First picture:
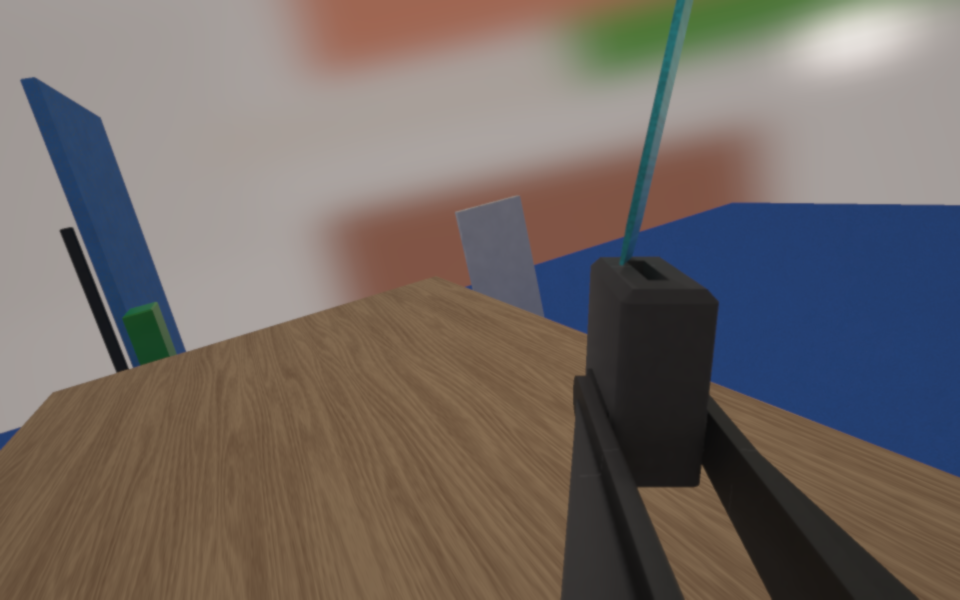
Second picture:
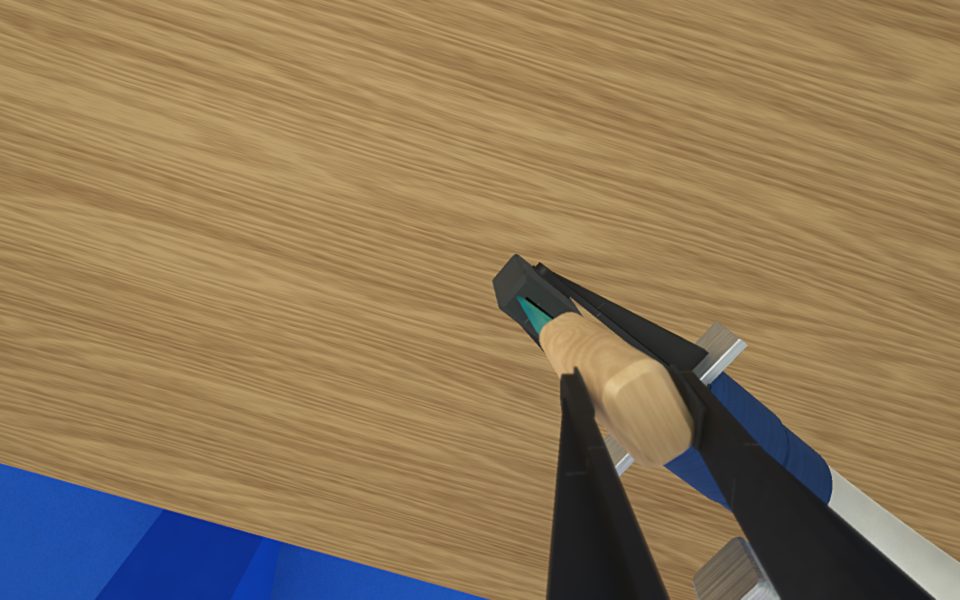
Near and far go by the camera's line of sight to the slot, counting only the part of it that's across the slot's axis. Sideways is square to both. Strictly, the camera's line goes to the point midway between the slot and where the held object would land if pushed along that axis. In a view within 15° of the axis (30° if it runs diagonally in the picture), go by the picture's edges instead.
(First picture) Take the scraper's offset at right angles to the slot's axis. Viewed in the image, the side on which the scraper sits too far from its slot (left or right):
Left
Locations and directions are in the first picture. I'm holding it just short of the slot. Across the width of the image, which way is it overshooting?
To the left.
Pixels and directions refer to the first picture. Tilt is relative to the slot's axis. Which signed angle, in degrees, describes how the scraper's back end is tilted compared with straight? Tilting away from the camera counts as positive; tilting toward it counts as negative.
+3°
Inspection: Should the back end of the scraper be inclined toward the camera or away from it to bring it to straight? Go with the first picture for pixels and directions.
The back end should be inclined 3° toward the camera.
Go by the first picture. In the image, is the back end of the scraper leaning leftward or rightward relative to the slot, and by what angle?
Rightward, 9°
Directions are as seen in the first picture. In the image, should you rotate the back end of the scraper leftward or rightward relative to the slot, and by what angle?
Leftward, 9°
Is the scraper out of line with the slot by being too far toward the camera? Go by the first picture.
No
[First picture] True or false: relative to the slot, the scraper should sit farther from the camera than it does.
False
